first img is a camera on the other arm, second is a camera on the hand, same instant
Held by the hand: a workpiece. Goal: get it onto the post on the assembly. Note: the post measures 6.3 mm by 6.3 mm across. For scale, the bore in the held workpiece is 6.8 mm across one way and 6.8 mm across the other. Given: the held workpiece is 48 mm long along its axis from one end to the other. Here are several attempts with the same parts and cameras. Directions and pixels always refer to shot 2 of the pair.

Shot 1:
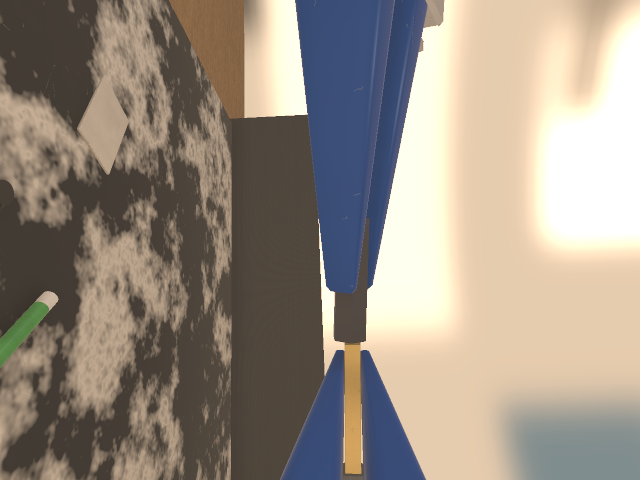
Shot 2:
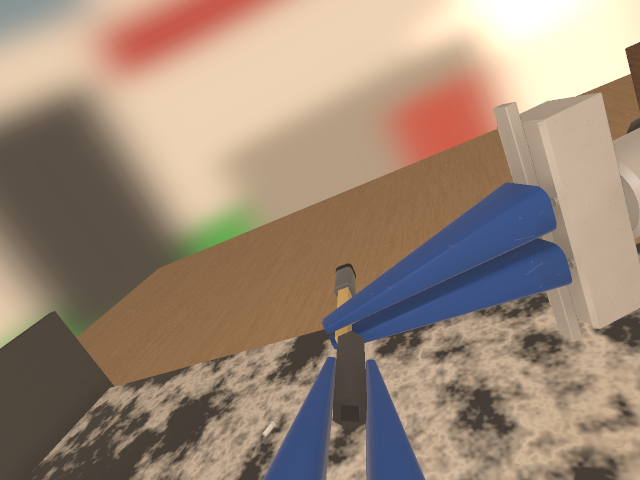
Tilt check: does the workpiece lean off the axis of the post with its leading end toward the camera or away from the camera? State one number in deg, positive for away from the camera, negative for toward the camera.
2

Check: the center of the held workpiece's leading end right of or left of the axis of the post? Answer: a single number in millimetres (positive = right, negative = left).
3.5
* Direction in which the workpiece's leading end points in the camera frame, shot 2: [0.08, -0.28, 0.96]
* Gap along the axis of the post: 2.4 mm

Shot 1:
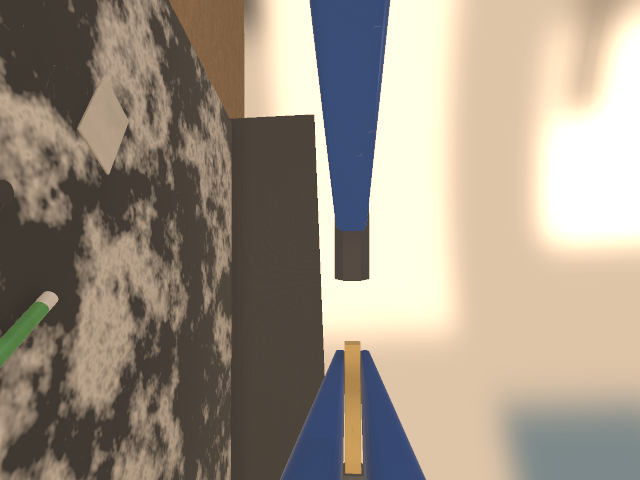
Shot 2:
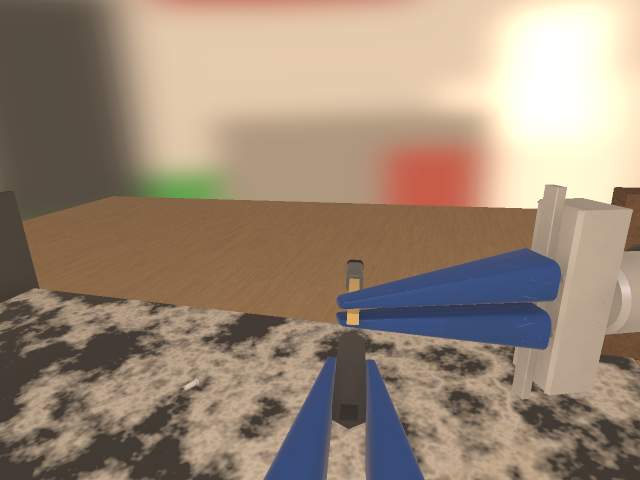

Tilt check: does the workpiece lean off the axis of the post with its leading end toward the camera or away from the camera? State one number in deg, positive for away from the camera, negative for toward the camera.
0

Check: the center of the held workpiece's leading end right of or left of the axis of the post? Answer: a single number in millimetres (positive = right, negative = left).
0.0
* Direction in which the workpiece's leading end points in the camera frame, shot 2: [0.09, -0.27, 0.96]
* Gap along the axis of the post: 25.7 mm
